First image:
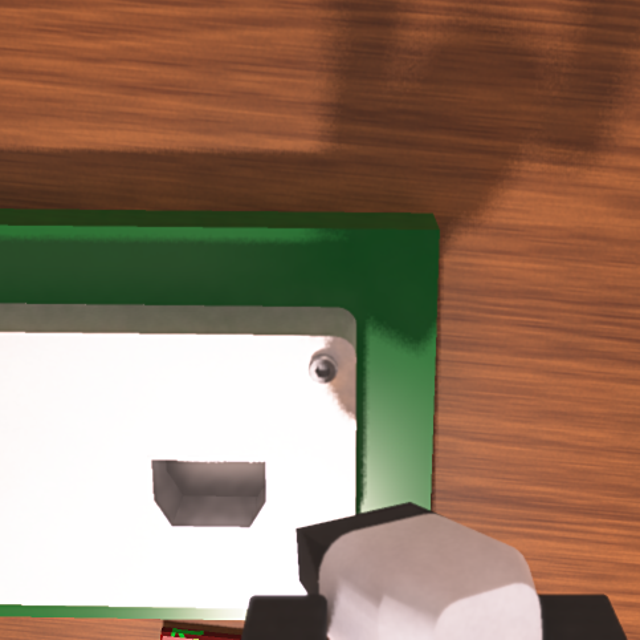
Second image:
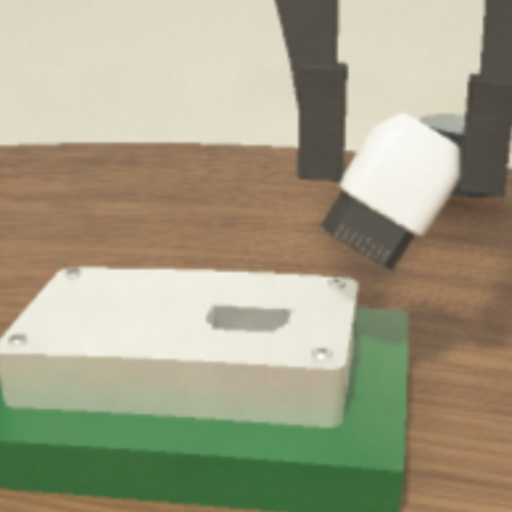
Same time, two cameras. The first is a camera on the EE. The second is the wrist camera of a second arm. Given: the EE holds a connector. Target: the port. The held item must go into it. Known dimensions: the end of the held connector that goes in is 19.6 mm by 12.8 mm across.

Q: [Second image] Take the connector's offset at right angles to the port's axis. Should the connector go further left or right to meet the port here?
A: left
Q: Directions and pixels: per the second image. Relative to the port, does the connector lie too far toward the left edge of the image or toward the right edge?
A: It lies too far toward the right edge.
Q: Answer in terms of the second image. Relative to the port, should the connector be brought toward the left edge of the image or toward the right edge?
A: It should be brought toward the left edge.
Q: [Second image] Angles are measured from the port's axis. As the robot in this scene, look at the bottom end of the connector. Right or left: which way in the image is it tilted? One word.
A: left
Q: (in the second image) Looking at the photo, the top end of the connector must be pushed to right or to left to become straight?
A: left
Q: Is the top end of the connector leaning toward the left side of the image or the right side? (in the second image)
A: Right side
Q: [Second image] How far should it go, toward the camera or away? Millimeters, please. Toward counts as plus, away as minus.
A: -1.3 mm
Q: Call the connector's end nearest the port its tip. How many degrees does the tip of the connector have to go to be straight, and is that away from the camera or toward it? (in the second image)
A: 14°, away from the camera
